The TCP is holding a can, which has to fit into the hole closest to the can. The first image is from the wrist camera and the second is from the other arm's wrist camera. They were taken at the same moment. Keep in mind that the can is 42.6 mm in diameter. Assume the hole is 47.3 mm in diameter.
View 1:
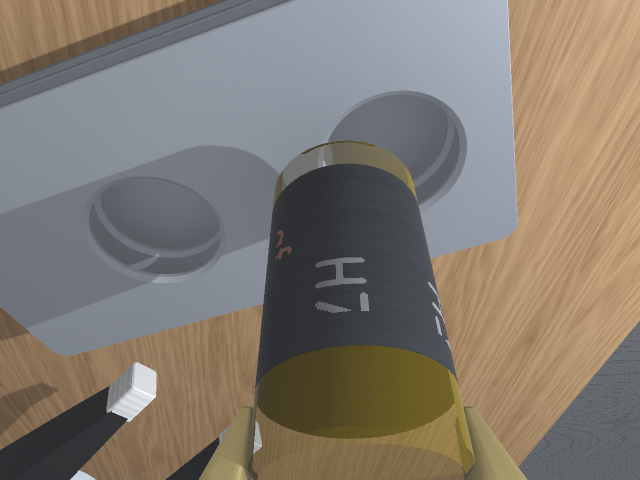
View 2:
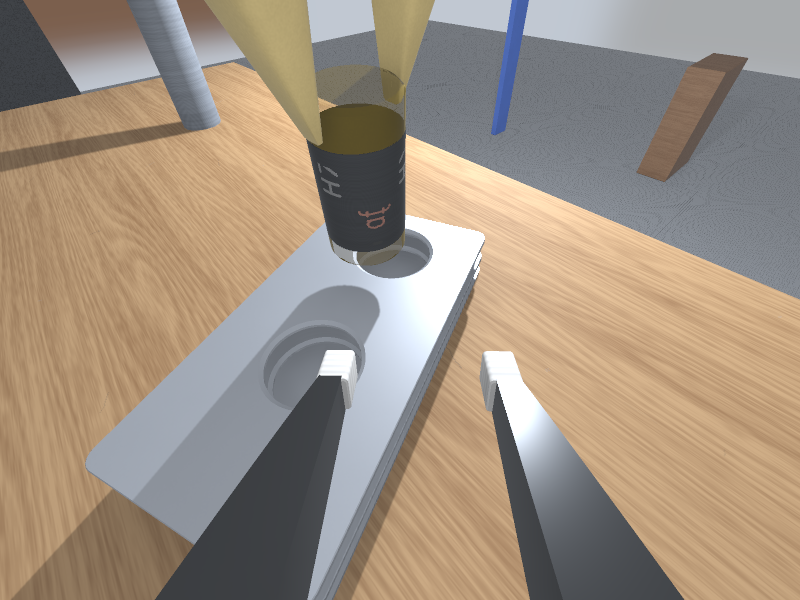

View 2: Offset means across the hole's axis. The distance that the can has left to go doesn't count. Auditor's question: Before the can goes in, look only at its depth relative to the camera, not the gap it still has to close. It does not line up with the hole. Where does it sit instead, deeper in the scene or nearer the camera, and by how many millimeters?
Nearer the camera, 12.1 mm
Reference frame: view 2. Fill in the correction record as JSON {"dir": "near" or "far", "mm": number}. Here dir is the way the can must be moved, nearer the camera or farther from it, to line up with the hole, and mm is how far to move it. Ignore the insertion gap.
{"dir": "far", "mm": 12.1}
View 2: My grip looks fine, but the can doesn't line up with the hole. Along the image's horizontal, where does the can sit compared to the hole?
To the left of it.
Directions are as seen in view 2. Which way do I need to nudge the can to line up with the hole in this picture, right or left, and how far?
Right, 14.5 mm
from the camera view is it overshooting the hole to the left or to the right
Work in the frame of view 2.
to the left
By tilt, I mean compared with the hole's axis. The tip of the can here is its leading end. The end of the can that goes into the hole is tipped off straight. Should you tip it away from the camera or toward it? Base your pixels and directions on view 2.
toward
